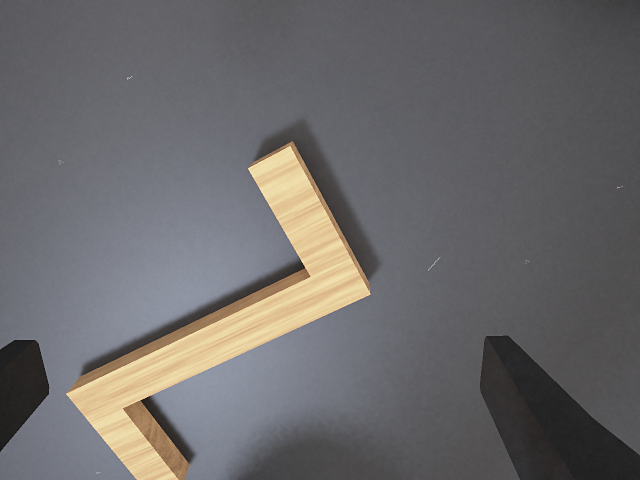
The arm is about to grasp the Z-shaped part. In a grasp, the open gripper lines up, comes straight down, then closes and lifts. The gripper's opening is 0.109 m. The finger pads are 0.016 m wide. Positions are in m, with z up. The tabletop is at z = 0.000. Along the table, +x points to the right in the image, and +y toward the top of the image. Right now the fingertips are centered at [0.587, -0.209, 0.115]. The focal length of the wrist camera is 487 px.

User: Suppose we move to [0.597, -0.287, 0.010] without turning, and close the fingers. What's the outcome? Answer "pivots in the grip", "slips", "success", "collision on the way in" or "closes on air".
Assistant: collision on the way in
